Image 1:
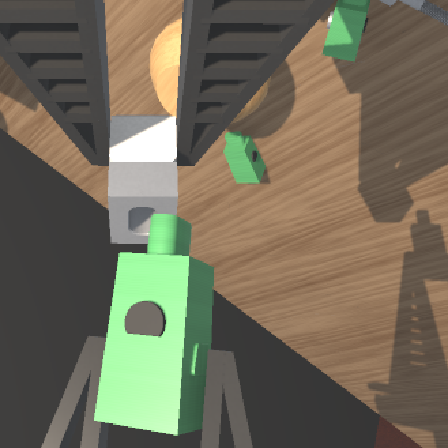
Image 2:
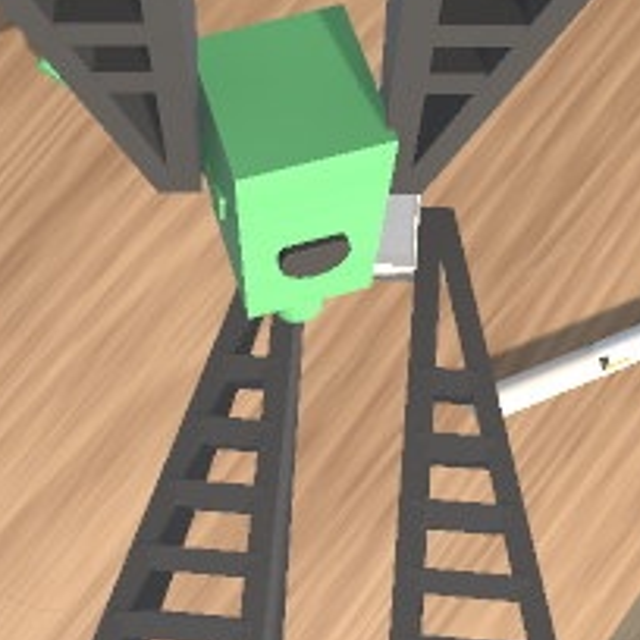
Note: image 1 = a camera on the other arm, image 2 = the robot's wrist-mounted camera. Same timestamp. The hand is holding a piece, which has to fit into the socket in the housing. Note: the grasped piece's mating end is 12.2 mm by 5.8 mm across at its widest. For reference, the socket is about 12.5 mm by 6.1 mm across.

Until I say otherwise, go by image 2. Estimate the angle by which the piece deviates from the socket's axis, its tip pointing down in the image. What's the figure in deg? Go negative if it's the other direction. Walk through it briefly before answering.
Tip at [289, 279]
30 mm back along its center line: [290, 139]
If it were straight, that would be at [251, 233]
The difference has a component of 96.9 px up in the image
At about 9.66 px/mm, that's 96.9 / 9.66 = 10.0 mm
Its back end leans asin(10.0 / 30) = 19° that way, so its tip points down in the image
=> 19

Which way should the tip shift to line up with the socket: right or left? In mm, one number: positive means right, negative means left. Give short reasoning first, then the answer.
Tip at [289, 279], socket at [354, 167]
Gap along the axis ≈ 8.6 mm
Pushed straight in, it lands at [298, 289]
Its miss has a component of 56.9 px left
Scale that way ≈ 7.93 px/mm
Offset = 56.9 / 7.93 = 7.2 mm
=> 7.2

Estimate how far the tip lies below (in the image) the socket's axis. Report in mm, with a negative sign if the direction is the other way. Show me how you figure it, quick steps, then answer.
Tip at [289, 279], socket at [354, 167]
Gap along the axis ≈ 8.6 mm
Pushed straight in, it lands at [298, 289]
Its miss has a component of 120.6 px down in the image
Scale that way ≈ 7.83 px/mm
Offset = 120.6 / 7.83 = 15.4 mm
=> 15.4

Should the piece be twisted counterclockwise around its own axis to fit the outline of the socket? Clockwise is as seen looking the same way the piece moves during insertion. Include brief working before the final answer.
Across its tip, its midline runs from [267, 285] to [312, 273]
Matched to the socket, that would run from [266, 277] to [313, 281]
So it's rolled about 22° counterclockwise
=> no

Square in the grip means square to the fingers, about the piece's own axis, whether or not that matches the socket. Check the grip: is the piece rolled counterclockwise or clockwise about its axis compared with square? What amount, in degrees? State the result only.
counterclockwise, 17°

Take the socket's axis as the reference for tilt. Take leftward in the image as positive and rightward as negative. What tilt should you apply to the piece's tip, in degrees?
-7°

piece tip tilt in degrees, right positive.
-7
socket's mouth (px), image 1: [142, 221]
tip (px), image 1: [171, 219]
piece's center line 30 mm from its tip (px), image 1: [157, 374]
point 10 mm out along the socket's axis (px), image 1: [142, 260]
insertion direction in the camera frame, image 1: [0.01, -0.82, 0.57]
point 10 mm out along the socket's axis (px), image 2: [347, 148]
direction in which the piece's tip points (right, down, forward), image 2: [0.01, 0.53, 0.85]
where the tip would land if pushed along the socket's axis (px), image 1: [171, 183]

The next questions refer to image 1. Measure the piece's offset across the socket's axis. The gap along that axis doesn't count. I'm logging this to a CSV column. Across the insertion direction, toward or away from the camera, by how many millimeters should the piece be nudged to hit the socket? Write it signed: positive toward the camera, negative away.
-15.8

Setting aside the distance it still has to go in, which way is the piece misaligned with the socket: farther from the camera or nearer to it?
Nearer

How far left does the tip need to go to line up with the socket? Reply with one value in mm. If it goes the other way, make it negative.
6.3

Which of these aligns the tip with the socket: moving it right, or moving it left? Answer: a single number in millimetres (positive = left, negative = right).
6.3
